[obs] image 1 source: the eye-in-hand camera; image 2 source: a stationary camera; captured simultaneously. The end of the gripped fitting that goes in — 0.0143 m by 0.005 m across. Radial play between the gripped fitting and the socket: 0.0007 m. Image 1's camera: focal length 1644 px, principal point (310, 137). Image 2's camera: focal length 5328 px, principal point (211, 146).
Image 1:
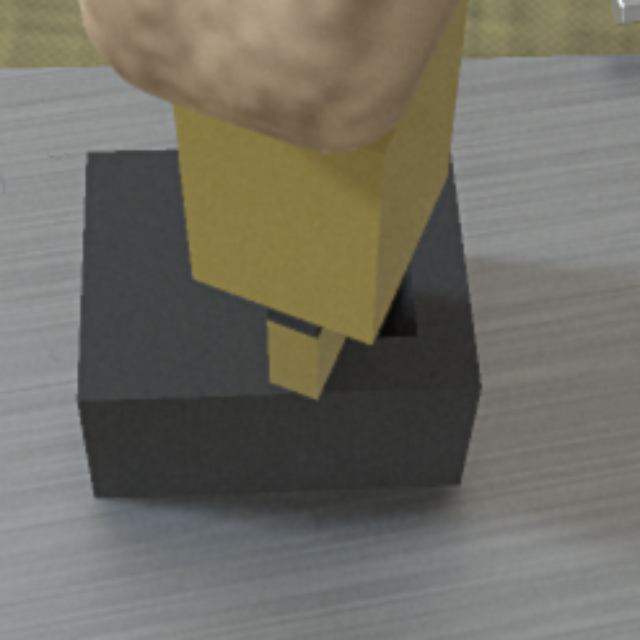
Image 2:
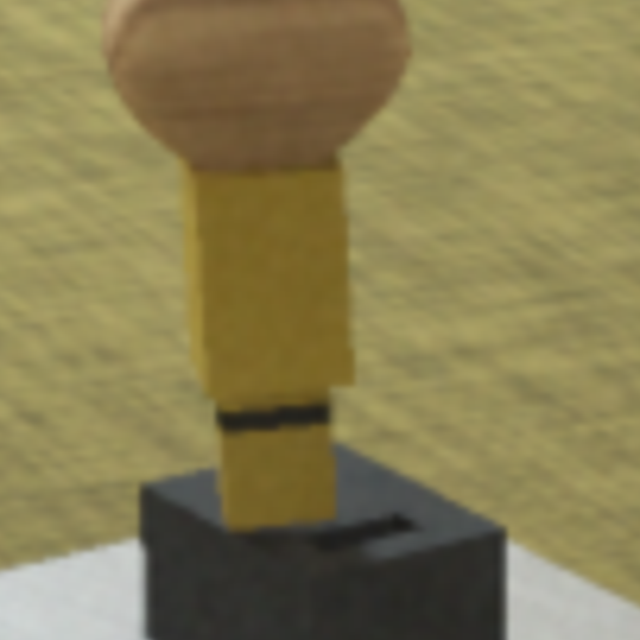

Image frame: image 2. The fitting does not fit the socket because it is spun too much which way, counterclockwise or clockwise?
clockwise

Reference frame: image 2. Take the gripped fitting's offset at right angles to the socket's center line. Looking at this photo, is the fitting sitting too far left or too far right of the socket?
It's sitting too far left.

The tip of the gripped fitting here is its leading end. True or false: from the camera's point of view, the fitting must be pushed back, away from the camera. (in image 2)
False

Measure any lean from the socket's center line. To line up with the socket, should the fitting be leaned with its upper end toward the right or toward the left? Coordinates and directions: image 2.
Its upper end should be leaned toward the right.
